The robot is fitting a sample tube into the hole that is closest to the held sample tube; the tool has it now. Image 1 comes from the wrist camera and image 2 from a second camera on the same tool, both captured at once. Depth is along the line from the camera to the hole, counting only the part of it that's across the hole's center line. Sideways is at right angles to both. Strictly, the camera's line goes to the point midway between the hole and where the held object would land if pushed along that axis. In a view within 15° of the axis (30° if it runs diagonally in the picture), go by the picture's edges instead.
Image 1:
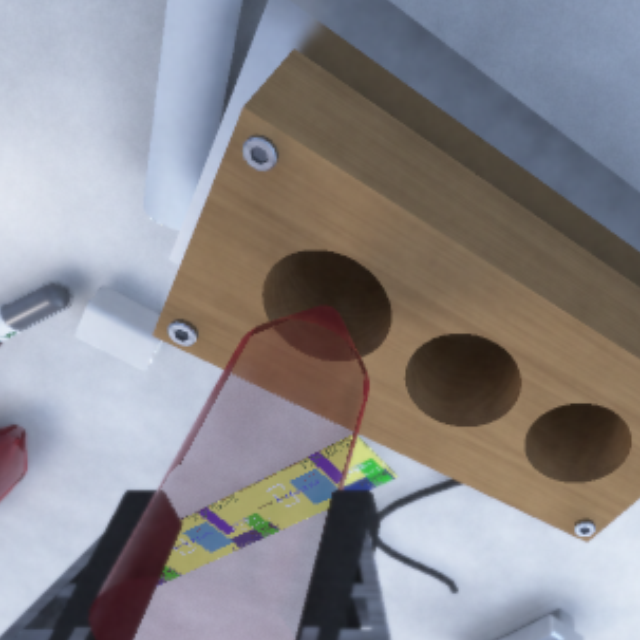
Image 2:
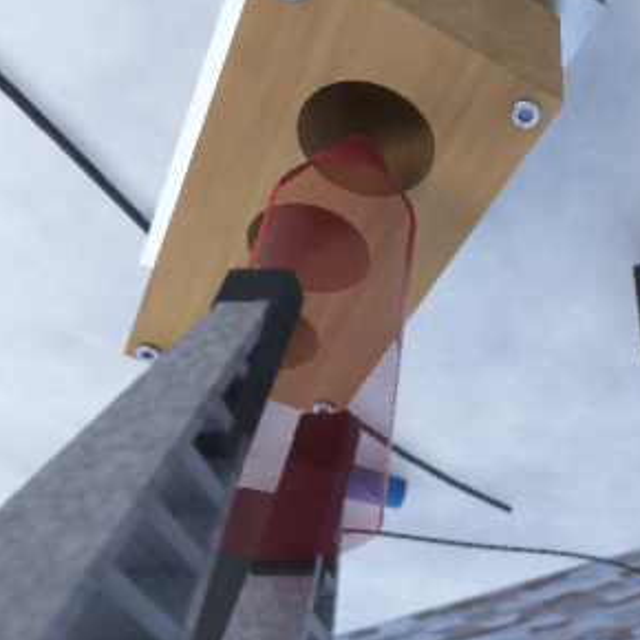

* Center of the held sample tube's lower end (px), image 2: x=359, y=147
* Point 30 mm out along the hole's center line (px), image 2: x=339, y=237
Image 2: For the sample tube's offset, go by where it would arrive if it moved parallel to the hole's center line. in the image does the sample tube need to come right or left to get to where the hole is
right
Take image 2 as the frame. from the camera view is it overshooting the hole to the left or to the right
to the left
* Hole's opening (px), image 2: x=367, y=142
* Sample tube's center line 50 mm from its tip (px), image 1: x=264, y=472
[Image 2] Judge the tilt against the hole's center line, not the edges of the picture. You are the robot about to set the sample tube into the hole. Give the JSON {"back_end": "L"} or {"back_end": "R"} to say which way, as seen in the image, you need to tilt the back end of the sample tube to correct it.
{"back_end": "L"}
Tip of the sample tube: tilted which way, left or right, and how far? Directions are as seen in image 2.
2° to the left
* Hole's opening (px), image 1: x=327, y=309
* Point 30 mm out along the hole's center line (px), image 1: x=296, y=394
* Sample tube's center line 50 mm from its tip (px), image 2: x=320, y=327
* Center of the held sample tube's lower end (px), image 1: x=326, y=318
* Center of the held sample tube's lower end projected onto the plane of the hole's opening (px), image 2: x=361, y=142
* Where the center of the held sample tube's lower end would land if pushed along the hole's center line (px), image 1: x=328, y=313
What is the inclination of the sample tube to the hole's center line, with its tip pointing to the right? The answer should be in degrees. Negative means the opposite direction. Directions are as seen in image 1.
1
